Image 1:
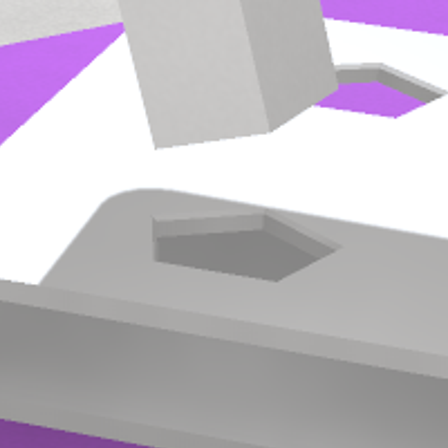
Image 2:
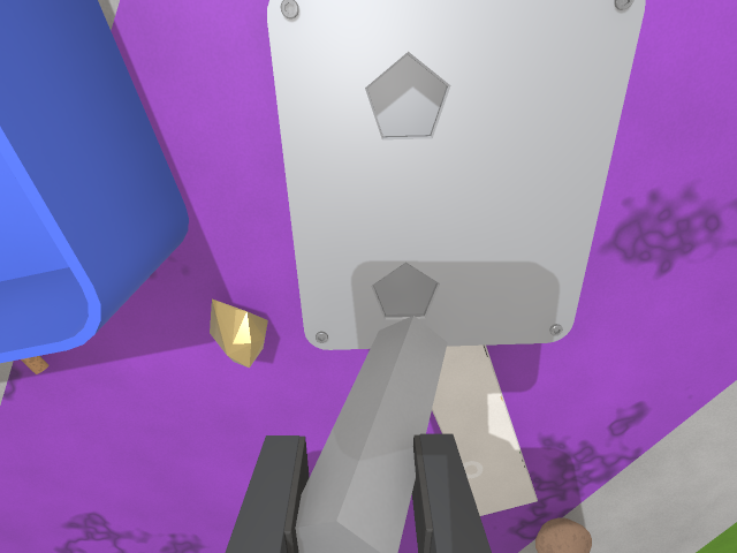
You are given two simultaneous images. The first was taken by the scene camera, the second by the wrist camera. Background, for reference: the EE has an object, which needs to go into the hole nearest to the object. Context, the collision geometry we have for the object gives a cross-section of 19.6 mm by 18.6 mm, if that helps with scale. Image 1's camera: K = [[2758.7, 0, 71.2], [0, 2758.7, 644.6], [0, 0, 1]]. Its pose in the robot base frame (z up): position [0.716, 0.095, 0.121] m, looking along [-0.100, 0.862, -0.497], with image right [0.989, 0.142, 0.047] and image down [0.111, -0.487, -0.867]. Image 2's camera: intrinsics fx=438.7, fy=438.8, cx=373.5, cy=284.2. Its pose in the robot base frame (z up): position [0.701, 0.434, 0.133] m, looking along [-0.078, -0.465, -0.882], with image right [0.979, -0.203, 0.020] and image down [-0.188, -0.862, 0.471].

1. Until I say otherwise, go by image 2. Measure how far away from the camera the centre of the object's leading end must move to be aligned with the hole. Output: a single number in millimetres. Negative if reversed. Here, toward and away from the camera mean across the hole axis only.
-7.3
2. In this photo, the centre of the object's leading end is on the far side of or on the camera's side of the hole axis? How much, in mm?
far side, 7.3 mm
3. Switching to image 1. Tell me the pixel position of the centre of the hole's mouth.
(238, 241)
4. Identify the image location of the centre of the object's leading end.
(237, 112)
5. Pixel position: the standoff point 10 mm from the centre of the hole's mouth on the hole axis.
(245, 150)
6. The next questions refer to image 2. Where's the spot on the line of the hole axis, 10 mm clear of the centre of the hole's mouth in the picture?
(408, 311)
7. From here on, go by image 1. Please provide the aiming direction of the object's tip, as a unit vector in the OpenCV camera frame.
[0.25, 0.87, 0.42]
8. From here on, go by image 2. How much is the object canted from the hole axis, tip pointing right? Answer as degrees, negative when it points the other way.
17.5
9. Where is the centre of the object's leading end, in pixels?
(412, 345)
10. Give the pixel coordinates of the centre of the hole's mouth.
(405, 294)
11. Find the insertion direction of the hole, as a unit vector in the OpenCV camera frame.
[-0.02, -0.47, 0.88]
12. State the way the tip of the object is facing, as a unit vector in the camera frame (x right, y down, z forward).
[0.28, -0.49, 0.83]
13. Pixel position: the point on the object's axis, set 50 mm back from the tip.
(357, 504)
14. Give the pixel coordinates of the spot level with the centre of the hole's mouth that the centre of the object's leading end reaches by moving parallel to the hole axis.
(407, 314)
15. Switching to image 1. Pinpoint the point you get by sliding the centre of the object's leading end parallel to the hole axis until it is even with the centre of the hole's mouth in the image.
(224, 266)
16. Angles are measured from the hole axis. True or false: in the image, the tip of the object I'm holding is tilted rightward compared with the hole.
True
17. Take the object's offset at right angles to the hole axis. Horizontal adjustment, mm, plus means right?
1.2 mm
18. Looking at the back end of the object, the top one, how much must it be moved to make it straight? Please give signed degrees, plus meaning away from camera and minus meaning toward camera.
-2.5°
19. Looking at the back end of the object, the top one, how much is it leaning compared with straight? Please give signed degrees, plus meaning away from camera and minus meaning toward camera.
+2.5°
